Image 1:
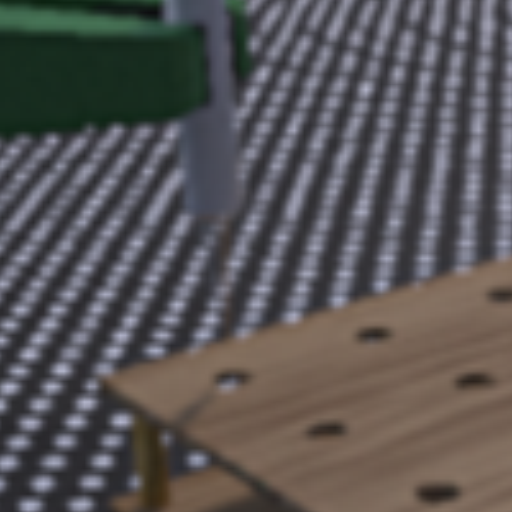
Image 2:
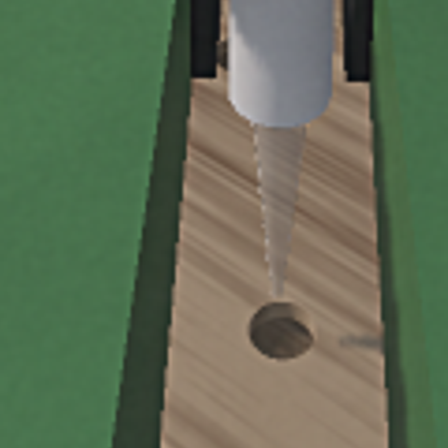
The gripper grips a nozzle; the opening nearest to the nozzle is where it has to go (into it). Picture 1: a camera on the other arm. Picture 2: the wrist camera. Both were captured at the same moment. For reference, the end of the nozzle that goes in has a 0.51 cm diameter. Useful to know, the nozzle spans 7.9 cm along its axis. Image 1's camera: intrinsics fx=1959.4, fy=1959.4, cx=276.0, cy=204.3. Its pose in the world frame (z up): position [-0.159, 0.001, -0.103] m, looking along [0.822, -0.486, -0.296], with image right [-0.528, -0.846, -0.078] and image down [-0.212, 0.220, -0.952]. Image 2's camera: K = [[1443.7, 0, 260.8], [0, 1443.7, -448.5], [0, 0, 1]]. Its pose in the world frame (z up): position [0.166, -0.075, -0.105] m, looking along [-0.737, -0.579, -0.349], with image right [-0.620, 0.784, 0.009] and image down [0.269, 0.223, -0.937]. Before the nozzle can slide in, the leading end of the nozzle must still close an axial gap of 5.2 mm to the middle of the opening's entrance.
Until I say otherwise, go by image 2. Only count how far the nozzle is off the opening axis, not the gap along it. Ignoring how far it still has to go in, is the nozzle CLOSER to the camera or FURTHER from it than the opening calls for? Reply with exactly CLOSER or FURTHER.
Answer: CLOSER

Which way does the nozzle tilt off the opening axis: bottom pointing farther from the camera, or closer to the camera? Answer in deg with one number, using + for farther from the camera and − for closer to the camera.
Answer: 0

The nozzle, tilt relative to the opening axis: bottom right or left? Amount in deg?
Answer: 0°
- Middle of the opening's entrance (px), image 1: (232, 378)
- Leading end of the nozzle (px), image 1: (227, 345)
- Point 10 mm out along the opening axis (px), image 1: (227, 317)
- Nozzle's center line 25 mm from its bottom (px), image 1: (212, 190)
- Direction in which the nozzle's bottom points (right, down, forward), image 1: [0.08, 0.95, 0.30]
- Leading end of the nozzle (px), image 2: (276, 292)
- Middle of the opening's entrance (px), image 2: (282, 330)
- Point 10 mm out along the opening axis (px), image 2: (283, 245)
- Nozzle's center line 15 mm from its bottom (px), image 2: (279, 160)
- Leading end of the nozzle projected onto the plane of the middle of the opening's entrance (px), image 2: (276, 336)
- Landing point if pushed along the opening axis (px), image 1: (229, 376)

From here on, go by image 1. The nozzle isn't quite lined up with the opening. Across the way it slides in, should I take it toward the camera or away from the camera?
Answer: toward

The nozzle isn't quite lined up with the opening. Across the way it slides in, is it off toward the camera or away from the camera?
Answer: away
